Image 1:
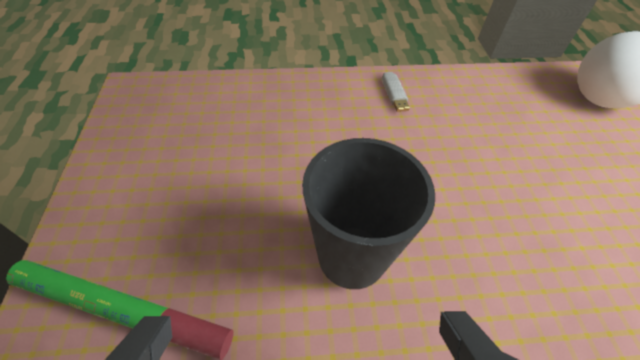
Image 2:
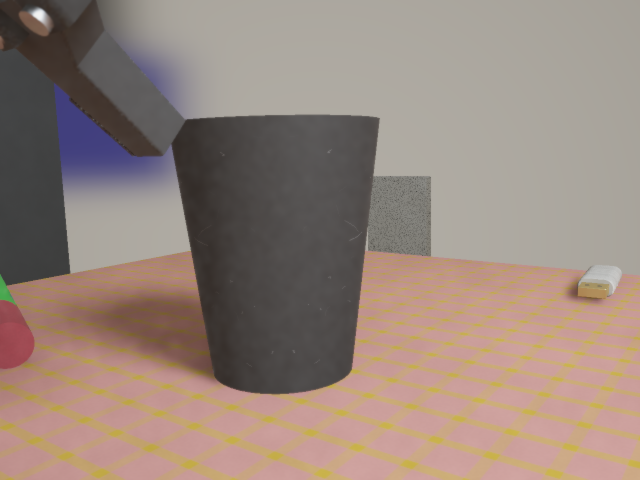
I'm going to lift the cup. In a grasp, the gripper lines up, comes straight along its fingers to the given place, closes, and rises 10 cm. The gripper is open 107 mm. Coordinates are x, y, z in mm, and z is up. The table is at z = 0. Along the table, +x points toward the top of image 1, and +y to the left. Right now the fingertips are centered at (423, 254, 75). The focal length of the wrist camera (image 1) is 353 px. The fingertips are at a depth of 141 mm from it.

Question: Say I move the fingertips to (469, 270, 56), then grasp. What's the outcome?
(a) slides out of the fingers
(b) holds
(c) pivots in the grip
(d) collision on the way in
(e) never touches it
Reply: d
